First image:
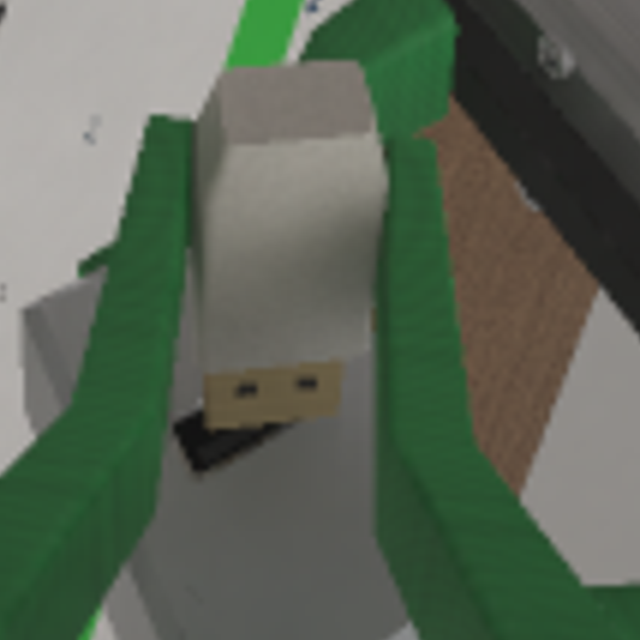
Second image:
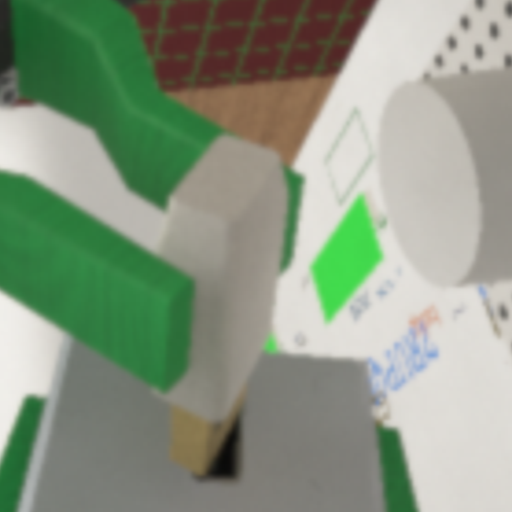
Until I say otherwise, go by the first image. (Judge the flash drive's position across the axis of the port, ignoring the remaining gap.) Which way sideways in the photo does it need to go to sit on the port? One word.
left
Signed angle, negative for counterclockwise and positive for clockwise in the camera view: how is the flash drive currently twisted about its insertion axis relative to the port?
23°
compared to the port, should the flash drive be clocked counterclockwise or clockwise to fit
counterclockwise
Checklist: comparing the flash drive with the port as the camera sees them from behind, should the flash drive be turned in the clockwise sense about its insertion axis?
No
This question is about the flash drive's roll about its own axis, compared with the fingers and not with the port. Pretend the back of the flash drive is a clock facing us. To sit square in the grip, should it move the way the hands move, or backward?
It should move the way the hands move, 11°.
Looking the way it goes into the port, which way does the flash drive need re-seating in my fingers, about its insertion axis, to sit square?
Clockwise
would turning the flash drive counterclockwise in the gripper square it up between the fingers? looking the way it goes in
no
